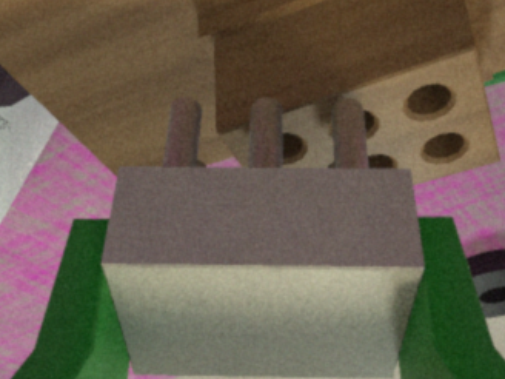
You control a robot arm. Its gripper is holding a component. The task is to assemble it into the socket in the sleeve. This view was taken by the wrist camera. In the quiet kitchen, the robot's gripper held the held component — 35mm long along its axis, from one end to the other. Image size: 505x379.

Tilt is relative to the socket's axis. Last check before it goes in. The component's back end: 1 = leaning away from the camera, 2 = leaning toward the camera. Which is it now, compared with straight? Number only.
2

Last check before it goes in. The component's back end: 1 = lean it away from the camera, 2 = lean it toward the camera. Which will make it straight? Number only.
1

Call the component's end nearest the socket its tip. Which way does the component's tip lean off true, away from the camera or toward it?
Away

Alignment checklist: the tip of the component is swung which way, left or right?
right

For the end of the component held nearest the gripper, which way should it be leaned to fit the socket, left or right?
right

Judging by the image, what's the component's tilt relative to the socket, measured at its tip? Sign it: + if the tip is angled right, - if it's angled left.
3°

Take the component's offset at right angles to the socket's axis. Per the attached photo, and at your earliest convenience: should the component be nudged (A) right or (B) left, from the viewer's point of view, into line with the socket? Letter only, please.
A

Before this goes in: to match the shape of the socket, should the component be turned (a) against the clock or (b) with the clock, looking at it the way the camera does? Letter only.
a

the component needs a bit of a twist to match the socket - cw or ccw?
ccw

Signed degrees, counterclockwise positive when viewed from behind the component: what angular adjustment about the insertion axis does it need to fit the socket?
+23

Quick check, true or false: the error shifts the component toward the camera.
True

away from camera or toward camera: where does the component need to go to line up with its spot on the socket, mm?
away from camera, 7.7 mm

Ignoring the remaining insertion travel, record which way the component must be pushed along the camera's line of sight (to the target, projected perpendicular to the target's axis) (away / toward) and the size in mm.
Away, 7.7 mm
